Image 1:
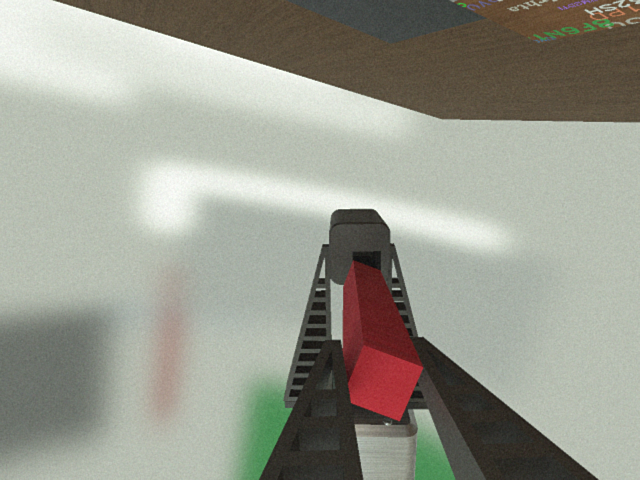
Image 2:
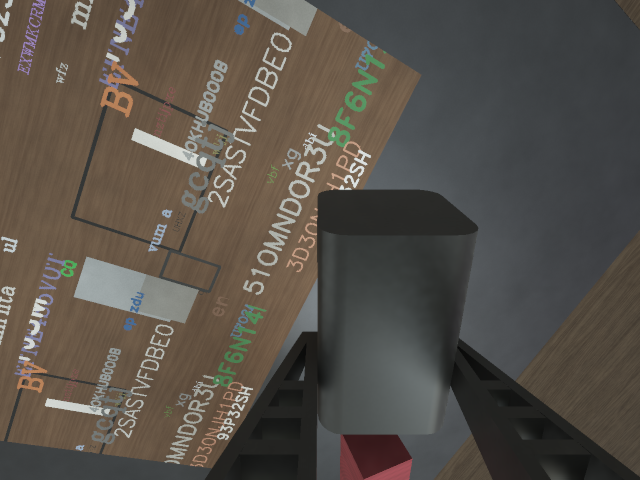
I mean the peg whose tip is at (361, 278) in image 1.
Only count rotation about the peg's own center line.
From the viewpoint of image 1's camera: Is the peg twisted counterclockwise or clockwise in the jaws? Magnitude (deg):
21° clockwise

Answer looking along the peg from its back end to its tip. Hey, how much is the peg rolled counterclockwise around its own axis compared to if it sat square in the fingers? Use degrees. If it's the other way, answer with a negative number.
-21
